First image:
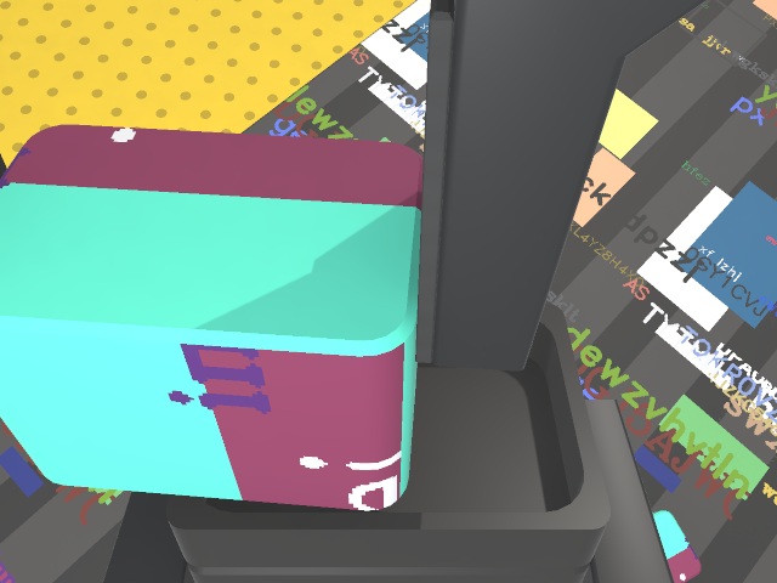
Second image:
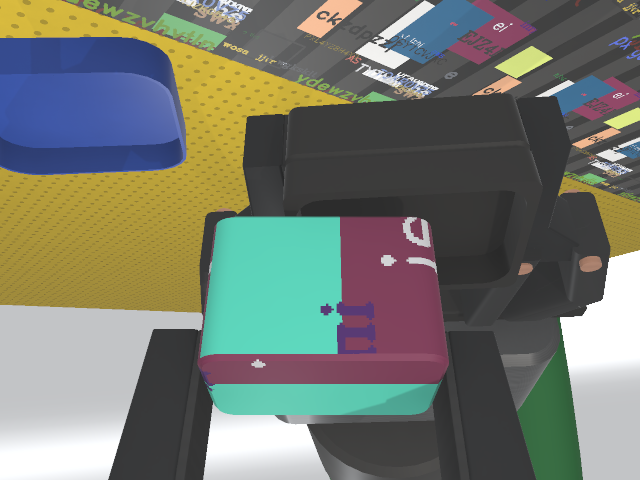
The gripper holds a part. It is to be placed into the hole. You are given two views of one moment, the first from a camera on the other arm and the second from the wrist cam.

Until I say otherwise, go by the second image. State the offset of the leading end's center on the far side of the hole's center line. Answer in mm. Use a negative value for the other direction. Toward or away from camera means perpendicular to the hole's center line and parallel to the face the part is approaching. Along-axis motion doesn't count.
0.1

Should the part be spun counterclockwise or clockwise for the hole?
Counterclockwise

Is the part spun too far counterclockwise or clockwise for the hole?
Clockwise

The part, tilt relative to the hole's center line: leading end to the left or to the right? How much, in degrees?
0°

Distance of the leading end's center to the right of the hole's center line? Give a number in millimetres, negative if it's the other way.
-15.4

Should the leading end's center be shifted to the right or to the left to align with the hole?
Right

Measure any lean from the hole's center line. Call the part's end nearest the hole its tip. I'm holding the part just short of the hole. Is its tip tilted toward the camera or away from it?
Toward the camera.
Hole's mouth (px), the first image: (388, 400)
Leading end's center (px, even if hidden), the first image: (242, 395)
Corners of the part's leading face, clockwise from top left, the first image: (117, 304), (413, 325), (398, 509), (40, 479)
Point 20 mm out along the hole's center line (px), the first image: (388, 261)
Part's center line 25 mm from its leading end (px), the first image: (195, 220)
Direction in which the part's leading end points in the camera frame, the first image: [0.00, 0.66, 0.75]
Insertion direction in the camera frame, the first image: [0.00, 0.71, 0.70]
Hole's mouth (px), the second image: (408, 245)
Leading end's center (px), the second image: (322, 254)
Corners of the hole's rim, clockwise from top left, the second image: (292, 201), (532, 188), (507, 282), (308, 290)
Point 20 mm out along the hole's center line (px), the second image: (419, 344)
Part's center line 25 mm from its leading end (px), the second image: (323, 388)
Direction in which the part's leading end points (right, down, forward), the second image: [0.00, -0.82, 0.58]
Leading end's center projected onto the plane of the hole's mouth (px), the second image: (322, 249)
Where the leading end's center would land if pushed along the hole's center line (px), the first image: (243, 401)
